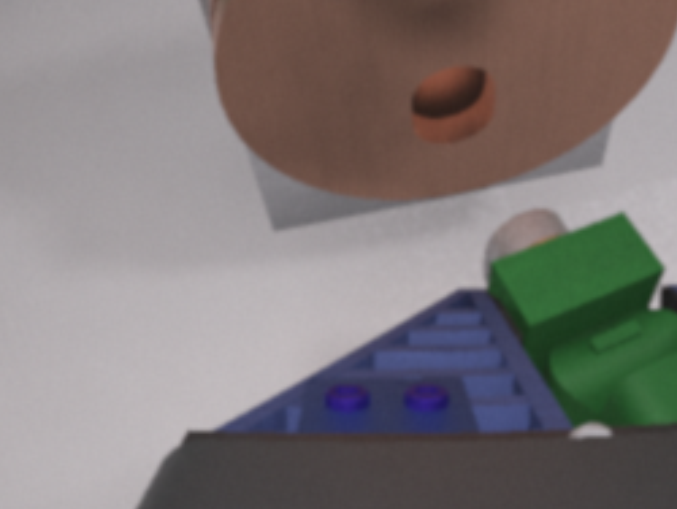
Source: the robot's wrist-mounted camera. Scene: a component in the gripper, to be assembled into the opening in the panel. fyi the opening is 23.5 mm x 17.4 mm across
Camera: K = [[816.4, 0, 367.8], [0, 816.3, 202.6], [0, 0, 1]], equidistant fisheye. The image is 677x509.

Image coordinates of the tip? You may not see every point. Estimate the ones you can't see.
[519, 246]
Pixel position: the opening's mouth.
[453, 106]
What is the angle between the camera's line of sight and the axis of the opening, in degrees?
51°
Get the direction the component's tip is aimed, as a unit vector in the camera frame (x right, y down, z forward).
[-0.37, -0.70, 0.61]
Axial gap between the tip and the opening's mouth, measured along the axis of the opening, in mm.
31.9 mm
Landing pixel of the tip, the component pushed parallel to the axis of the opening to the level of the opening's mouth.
[475, 117]
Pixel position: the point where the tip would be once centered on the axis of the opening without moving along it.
[496, 238]
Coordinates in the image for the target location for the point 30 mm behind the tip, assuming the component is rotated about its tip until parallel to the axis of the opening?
[566, 394]
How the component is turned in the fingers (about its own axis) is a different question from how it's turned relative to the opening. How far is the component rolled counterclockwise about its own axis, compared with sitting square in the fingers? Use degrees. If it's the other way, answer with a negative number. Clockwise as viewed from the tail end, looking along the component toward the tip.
3
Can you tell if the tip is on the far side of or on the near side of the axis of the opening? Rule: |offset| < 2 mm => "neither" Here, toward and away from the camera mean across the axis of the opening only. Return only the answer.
Far side
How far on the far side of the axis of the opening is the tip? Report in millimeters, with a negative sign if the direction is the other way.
5.6
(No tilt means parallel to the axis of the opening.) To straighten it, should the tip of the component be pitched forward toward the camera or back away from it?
The tip should be pitched forward toward the camera.
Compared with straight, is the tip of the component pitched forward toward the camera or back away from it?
The tip is pitched back away from the camera.
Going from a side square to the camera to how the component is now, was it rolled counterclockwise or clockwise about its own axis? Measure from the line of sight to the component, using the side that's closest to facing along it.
Clockwise
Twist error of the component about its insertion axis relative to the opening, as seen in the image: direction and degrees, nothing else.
clockwise 4°
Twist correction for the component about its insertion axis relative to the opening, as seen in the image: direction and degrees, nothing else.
counterclockwise 4°
